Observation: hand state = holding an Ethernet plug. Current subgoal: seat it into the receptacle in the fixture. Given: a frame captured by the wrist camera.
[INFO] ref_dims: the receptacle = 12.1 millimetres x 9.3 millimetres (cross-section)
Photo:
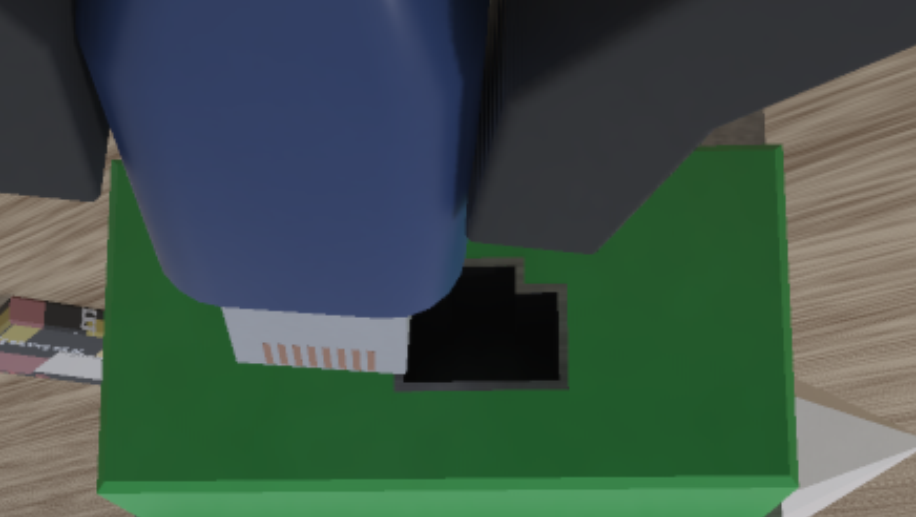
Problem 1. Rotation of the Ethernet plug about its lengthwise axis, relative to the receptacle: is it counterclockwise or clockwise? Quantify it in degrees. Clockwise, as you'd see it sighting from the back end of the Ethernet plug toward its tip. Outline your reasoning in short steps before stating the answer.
Across its tip, its midline runs from (243, 319) to (409, 331)
Matched to the receptacle, that would run from (242, 324) to (409, 326)
So it's rolled about 4° clockwise
Final answer: Clockwise, 4°
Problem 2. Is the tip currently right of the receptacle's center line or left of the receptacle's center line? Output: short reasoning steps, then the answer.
Tip at (326, 325), receptacle at (480, 337)
Gap along the axis ≈ 12.5 mm
Pushed straight in, it lands at (346, 370)
Its miss has a component of 138.2 px left
Scale that way ≈ 12.81 px/mm
Offset = 138.2 / 12.81 = 10.8 mm
Final answer: Left
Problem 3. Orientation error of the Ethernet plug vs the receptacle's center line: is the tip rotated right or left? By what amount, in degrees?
Left, 6°
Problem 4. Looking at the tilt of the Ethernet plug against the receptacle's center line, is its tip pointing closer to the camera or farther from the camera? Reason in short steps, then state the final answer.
If it were straight, the Ethernet plug would be seen about 18° from end-on
It's seen about 24° from end-on
Its back end leans 24 - 18 = 6° farther from the camera, so its tip points closer to the camera
Final answer: Closer
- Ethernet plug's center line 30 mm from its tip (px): (295, 78)
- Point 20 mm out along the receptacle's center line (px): (474, 253)
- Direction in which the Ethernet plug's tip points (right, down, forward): [-0.01, 0.31, 0.95]
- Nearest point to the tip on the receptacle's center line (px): (477, 288)
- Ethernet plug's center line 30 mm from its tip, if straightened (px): (247, 154)
